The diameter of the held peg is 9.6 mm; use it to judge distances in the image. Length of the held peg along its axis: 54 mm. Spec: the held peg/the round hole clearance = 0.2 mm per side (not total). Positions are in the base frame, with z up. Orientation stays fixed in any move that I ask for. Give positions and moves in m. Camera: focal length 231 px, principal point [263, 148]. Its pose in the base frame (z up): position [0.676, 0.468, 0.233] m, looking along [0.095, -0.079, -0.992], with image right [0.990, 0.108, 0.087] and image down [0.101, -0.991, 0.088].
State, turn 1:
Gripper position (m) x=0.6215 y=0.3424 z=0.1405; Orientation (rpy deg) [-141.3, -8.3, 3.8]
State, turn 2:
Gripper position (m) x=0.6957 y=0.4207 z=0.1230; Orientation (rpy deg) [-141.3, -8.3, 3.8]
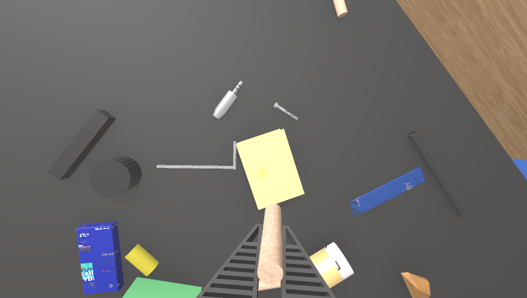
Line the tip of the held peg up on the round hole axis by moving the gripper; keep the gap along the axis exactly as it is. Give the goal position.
x=0.6947 y=0.4285 z=0.1230
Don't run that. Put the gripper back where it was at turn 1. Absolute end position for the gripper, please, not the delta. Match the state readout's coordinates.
x=0.6215 y=0.3424 z=0.1405
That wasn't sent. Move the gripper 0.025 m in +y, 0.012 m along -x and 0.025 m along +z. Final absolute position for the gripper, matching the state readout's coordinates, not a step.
x=0.6837 y=0.4457 z=0.1480
